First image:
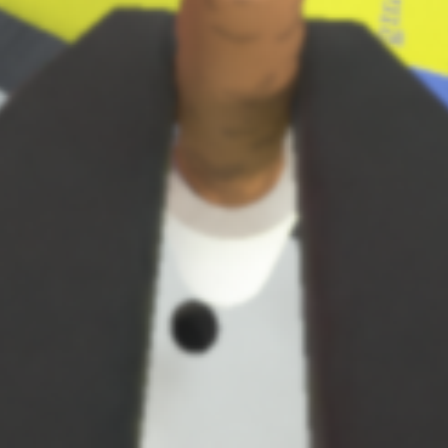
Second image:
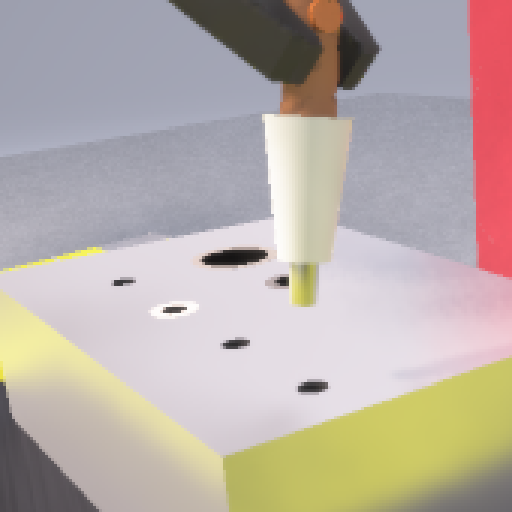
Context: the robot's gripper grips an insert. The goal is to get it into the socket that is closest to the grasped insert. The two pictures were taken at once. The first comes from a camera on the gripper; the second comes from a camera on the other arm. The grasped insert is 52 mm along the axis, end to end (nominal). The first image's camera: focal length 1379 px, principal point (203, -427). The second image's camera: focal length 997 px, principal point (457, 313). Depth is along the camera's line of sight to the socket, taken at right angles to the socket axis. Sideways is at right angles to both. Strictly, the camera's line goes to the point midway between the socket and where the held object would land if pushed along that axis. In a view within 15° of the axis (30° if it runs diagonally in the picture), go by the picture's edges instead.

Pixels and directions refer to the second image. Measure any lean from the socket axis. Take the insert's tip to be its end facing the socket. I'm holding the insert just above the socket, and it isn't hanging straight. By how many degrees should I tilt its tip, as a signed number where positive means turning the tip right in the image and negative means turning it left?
7°
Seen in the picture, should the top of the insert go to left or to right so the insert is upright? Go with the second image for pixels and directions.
left
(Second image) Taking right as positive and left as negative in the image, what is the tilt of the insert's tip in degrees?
-7°
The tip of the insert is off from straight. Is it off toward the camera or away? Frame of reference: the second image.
toward
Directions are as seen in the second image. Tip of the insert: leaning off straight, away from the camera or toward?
Toward
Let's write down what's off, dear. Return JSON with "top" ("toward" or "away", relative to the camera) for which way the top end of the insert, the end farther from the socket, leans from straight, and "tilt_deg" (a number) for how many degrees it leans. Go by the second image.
{"top": "away", "tilt_deg": 7}
